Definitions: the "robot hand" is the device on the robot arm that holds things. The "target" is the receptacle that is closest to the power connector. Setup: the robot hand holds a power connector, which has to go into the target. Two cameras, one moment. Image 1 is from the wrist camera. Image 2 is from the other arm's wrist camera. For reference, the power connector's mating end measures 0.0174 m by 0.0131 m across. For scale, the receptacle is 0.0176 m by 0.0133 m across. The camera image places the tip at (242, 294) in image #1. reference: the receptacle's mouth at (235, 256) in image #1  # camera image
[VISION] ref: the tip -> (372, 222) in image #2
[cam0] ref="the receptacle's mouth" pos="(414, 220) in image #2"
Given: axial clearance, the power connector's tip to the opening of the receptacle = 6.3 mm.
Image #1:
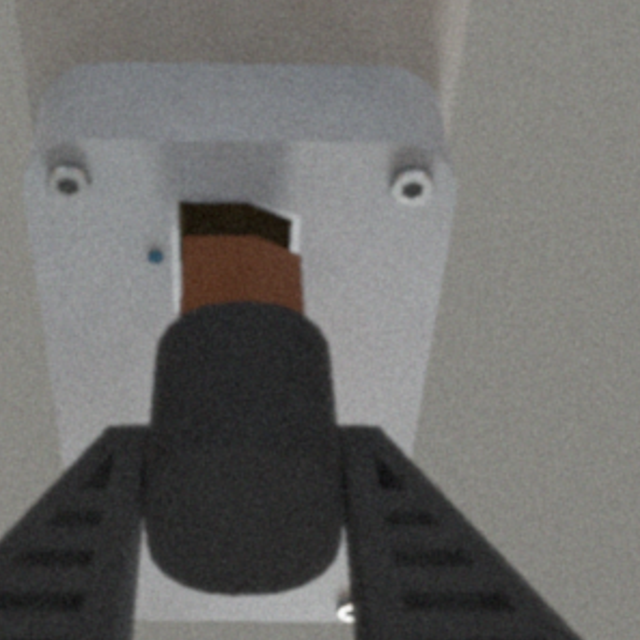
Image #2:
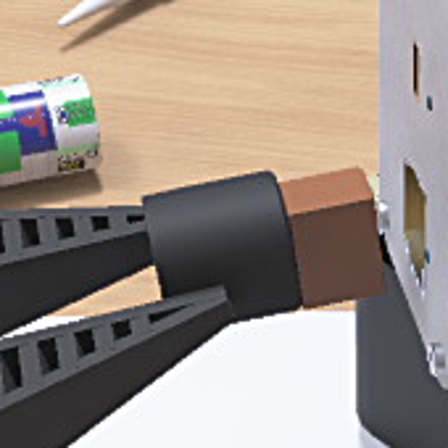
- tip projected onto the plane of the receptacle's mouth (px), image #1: (242, 257)
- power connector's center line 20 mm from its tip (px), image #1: (243, 422)
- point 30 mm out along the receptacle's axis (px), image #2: (216, 244)
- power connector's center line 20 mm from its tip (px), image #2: (241, 249)
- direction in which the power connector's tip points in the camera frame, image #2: [0.97, -0.21, 0.16]
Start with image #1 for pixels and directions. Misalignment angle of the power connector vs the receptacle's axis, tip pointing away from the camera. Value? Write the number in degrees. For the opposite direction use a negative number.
6
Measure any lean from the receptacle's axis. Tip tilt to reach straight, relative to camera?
6° toward the camera.
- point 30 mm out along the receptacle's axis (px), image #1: (232, 466)
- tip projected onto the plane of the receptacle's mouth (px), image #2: (412, 217)
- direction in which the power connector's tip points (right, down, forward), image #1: [0.00, -0.56, 0.83]
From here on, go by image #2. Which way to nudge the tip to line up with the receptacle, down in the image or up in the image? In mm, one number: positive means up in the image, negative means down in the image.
-1
